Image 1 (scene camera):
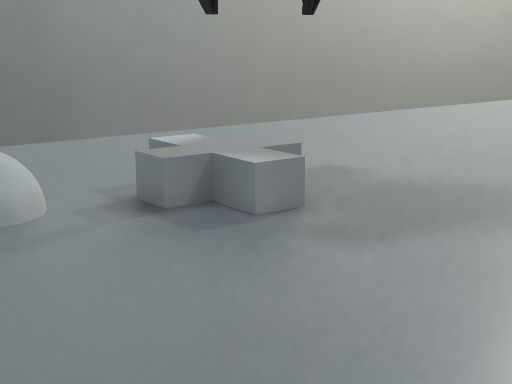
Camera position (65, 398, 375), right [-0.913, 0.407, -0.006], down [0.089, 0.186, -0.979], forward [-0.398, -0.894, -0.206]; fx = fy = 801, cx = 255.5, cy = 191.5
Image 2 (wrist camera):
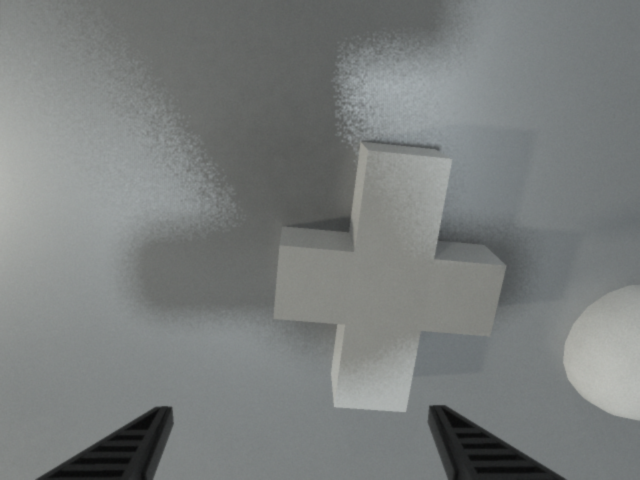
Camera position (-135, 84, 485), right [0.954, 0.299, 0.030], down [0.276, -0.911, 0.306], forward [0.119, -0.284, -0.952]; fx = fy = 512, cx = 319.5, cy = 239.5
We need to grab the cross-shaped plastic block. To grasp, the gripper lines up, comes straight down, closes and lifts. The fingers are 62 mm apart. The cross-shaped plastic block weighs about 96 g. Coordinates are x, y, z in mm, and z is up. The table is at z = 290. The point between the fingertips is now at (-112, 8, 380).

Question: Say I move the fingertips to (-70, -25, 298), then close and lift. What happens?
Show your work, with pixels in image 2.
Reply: Open fingertips: (301, 381) and (447, 380)
Their height above the table: 8 mm
Way in: clear.
The fingers overlap it by 16 mm from their tips.
Width at the pads: 28 mm
Once gripped, the pads press on it head-on.
Weight: about 96 g
Center of mass: (383, 280), 49 mm horizontally from the middle of where it's gripped
The pads can hold that.
Answer: It's held firmly, and lifts cleanly.
